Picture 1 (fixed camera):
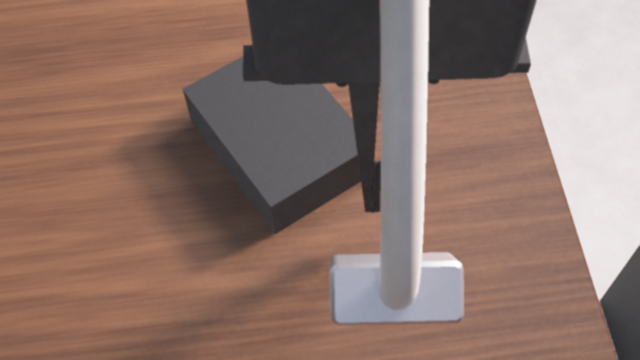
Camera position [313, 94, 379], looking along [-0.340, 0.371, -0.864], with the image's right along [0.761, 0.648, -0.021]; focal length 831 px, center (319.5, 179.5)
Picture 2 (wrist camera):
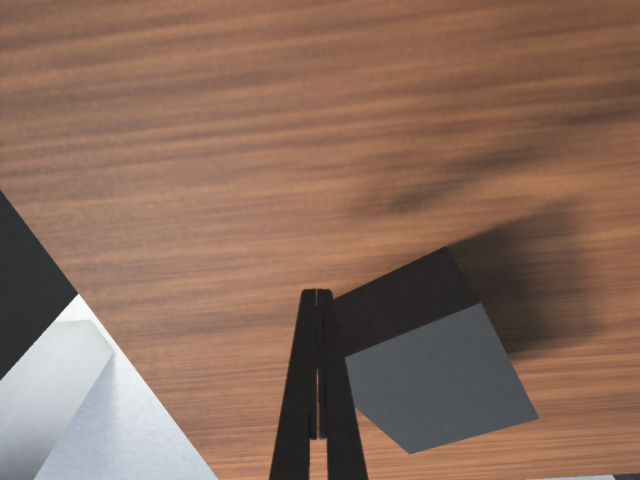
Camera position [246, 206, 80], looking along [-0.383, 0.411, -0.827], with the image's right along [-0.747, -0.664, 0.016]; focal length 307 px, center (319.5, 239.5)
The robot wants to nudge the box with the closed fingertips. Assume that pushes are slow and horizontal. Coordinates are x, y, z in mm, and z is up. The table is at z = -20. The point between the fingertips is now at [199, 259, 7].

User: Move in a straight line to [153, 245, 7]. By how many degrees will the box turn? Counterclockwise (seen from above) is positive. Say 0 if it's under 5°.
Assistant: -13
